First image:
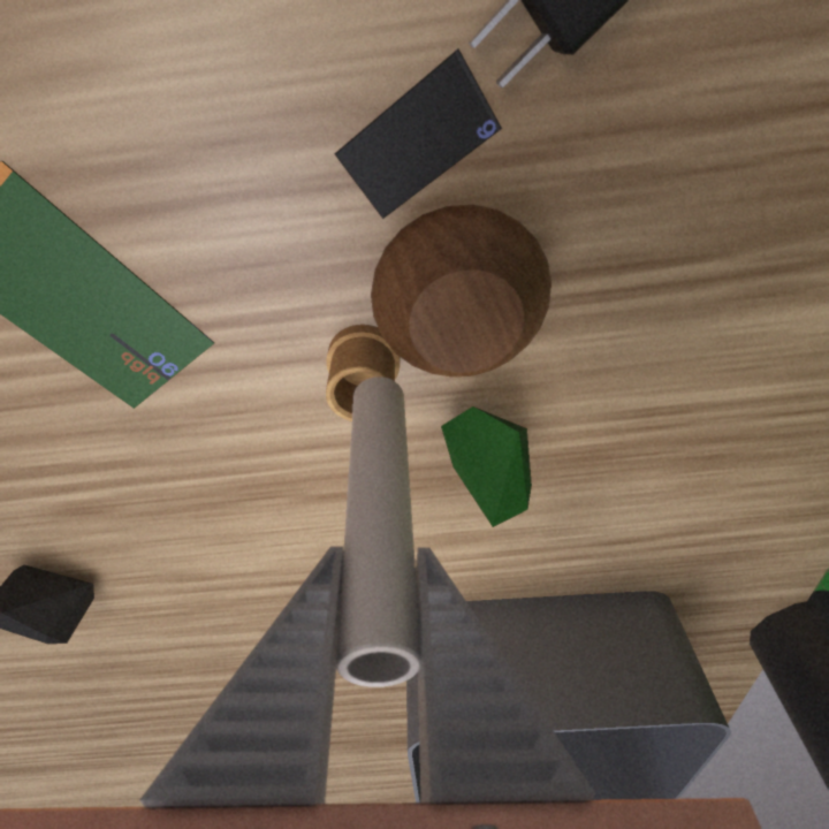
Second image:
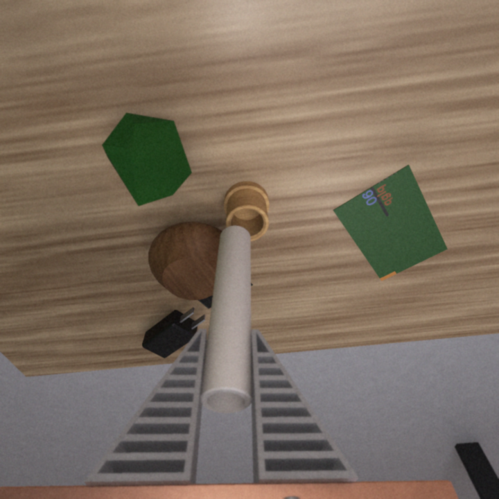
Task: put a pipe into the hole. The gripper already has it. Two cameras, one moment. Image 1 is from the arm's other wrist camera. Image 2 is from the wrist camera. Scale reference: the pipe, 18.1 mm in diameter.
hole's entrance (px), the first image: x=360, y=396
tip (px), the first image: x=379, y=398
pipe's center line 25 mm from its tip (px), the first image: x=379, y=443
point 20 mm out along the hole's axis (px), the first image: x=357, y=431
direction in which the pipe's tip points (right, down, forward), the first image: [-0.05, -0.61, 0.79]
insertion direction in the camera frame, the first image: [-0.03, -0.62, 0.78]
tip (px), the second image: x=235, y=238
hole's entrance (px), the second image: x=247, y=224
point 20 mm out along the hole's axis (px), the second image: x=248, y=244
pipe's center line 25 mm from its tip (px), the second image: x=233, y=266
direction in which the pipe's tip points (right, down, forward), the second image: [0.00, -0.62, 0.79]
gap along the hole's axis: 7.5 mm
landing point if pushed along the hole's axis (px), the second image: x=235, y=231
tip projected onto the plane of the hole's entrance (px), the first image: x=379, y=385

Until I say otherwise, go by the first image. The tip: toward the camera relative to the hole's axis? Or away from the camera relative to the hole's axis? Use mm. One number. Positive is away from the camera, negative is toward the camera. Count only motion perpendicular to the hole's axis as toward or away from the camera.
-5.6

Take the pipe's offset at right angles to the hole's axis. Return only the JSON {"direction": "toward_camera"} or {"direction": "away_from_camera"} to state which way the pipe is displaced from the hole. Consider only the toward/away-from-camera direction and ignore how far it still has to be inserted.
{"direction": "toward_camera"}

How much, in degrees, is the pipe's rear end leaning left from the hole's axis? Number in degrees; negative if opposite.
-1

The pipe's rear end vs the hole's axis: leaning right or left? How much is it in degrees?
right, 1°

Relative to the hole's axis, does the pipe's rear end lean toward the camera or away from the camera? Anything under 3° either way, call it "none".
none
